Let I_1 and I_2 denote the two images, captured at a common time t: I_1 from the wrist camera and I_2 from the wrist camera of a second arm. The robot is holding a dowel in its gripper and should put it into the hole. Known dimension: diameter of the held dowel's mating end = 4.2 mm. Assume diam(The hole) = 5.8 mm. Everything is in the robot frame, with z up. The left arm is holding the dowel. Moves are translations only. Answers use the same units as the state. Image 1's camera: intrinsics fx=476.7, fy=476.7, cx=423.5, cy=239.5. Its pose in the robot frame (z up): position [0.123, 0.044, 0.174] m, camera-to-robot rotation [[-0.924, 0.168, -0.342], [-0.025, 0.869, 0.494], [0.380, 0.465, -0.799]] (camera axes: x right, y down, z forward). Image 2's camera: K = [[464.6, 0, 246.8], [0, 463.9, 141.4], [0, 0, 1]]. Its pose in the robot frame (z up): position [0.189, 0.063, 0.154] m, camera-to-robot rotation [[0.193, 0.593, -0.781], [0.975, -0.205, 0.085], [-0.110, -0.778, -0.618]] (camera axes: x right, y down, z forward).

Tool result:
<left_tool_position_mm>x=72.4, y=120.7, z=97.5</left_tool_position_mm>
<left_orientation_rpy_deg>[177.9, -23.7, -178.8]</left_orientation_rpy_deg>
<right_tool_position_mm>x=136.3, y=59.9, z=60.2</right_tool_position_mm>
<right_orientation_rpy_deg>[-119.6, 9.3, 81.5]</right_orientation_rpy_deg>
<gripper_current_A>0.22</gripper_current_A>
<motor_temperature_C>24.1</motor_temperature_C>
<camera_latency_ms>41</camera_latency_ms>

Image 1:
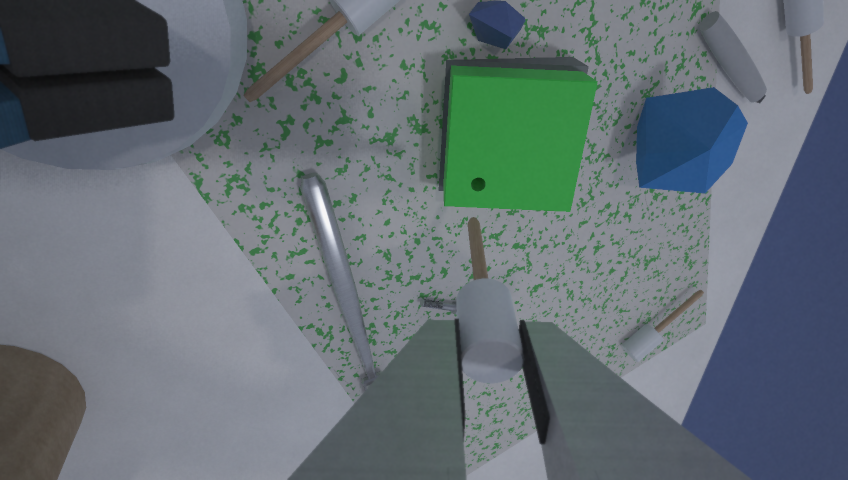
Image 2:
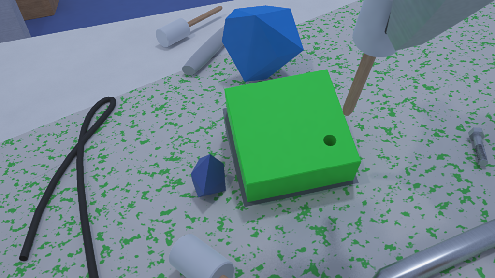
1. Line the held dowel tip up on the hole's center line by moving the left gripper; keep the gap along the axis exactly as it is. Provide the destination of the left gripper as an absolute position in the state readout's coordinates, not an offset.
x=69.0, y=119.0, z=99.0
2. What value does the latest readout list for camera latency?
41 ms
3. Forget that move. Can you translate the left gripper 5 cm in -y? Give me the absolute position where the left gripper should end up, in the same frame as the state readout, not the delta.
x=72.4, y=70.7, z=97.5
